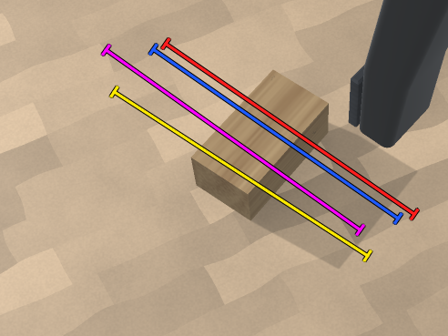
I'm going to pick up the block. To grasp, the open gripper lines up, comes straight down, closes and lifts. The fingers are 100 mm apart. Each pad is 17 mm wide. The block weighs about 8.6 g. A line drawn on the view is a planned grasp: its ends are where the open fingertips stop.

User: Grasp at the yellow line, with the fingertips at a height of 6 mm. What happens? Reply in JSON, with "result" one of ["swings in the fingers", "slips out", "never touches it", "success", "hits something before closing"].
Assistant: {"result": "success"}
